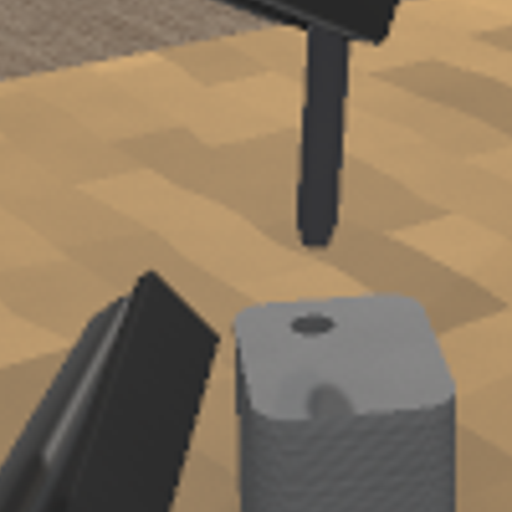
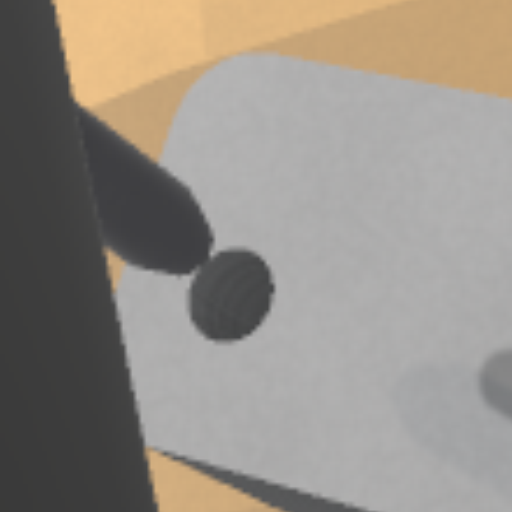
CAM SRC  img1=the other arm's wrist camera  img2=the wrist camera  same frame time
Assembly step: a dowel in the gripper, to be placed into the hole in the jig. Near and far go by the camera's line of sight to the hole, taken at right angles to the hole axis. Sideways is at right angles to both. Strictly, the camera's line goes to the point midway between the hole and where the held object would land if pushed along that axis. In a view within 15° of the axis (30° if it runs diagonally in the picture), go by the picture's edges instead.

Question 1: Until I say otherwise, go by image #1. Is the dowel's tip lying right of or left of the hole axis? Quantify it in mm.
right, 1 mm

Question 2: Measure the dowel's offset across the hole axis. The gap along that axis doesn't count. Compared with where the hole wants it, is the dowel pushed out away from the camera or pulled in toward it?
Pulled in

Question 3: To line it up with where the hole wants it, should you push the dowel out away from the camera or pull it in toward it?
Push out

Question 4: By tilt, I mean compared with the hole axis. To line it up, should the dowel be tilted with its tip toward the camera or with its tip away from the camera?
Tilt it 6° with its tip away from the camera.

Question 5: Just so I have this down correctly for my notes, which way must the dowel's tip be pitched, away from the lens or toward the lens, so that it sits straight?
Away

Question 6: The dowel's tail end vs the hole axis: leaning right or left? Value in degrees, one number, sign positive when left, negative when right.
-5

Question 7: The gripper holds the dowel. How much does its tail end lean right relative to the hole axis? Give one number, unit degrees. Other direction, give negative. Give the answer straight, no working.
5
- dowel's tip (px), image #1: x=315, y=244
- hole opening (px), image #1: x=312, y=325
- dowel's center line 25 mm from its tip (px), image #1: x=327, y=68
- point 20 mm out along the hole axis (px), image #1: x=310, y=195
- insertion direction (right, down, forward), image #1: [-0.02, 0.95, 0.32]
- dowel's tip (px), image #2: x=186, y=246
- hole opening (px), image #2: x=230, y=295
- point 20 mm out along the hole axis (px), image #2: x=74, y=204
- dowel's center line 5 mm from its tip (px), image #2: x=142, y=213
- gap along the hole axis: 15 mm
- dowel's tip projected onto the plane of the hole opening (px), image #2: x=296, y=311
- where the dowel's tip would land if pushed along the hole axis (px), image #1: x=317, y=340
